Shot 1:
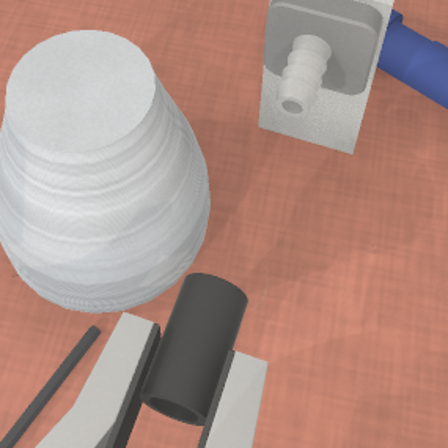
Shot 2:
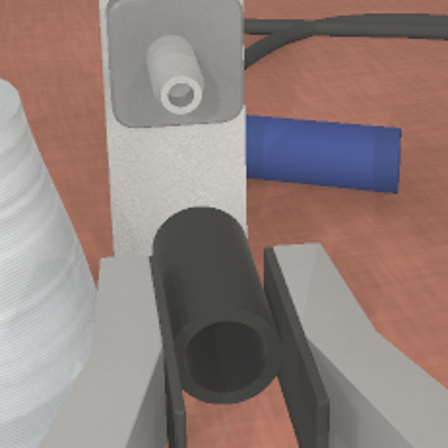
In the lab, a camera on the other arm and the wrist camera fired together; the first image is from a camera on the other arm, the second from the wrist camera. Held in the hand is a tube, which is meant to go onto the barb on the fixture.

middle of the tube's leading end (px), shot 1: (216, 289)
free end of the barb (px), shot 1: (292, 107)
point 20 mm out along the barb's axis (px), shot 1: (270, 171)
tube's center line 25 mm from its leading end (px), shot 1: (176, 401)
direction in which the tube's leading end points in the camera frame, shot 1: [0.32, -0.73, 0.60]
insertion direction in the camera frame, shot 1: [0.32, -0.73, 0.60]
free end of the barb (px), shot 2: (181, 95)
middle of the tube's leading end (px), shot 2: (199, 247)
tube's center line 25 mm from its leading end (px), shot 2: (223, 349)
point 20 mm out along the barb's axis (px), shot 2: (193, 138)
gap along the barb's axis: 50.6 mm
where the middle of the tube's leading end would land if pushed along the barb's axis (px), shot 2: (166, 112)
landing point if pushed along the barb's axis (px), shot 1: (279, 111)
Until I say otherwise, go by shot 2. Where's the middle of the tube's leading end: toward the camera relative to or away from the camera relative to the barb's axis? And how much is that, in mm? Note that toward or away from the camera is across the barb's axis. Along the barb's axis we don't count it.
away, 3.0 mm
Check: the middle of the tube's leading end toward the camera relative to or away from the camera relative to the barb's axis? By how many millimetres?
away, 3.0 mm
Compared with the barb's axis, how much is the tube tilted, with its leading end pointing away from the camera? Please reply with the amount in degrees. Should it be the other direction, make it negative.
0.0
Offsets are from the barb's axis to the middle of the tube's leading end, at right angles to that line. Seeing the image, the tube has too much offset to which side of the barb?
The left
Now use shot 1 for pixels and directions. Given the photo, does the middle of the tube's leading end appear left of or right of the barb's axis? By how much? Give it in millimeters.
left, 2.8 mm
